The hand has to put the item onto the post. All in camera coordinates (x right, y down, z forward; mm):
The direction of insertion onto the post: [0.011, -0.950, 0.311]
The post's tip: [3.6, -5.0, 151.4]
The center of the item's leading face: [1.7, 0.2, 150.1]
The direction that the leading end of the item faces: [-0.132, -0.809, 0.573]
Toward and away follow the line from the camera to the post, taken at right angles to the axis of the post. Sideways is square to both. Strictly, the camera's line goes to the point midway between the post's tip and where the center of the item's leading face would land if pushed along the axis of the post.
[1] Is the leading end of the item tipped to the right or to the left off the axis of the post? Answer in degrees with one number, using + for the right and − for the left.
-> -8
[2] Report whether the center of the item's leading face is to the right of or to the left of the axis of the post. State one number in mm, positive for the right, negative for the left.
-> -1.8
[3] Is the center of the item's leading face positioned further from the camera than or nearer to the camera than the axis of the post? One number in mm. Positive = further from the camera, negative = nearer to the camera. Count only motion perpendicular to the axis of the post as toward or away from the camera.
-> 0.3
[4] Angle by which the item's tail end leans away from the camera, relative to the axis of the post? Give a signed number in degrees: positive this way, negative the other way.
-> -17
